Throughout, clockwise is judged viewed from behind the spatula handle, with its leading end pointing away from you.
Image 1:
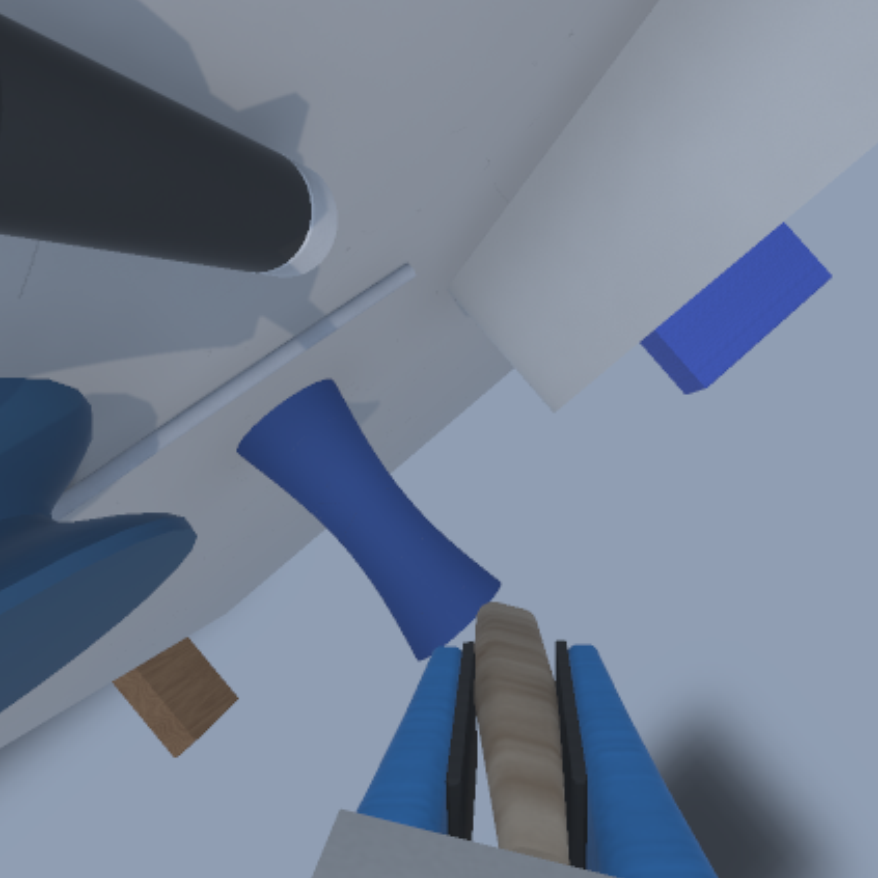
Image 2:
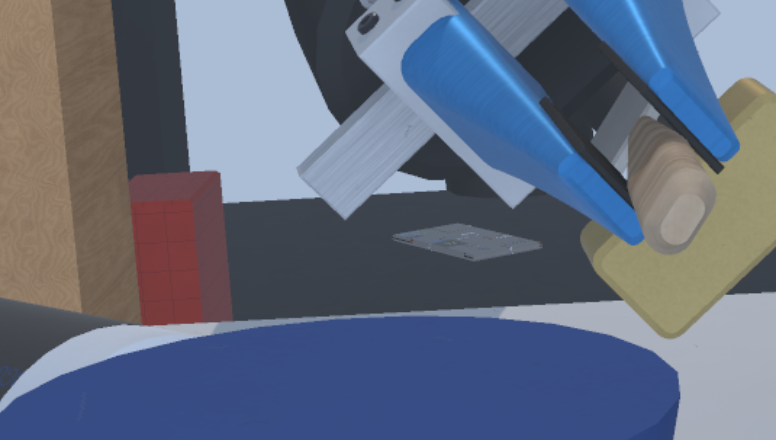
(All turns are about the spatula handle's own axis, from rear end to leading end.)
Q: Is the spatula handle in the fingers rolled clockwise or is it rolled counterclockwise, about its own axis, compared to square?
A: Clockwise

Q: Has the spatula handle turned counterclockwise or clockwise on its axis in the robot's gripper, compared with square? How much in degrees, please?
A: Clockwise, 15.4 deg
